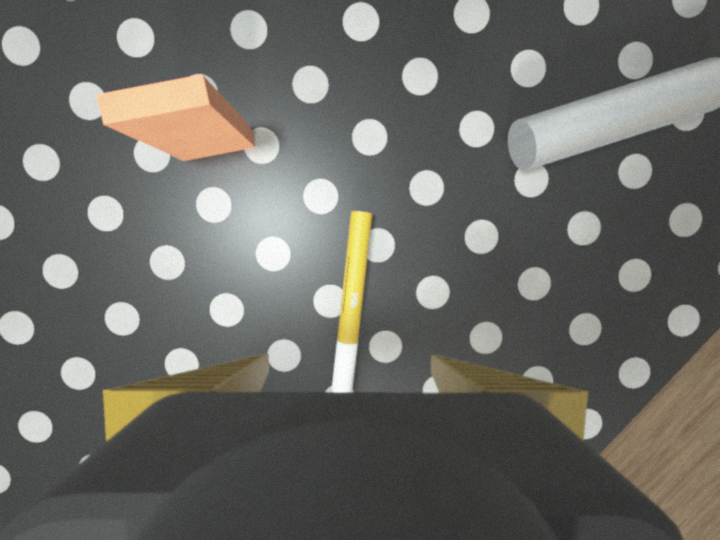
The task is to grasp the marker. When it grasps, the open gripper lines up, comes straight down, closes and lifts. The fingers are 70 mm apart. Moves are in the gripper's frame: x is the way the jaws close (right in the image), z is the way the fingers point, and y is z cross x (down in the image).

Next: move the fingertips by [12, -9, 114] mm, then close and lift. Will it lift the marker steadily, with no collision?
Yes

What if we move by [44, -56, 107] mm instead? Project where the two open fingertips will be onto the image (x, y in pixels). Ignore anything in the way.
[363, 235] and [457, 236]

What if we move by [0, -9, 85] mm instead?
[300, 302] and [401, 303]

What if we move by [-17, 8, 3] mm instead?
[232, 377] and [391, 378]

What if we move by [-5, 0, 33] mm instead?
[275, 338] and [406, 339]
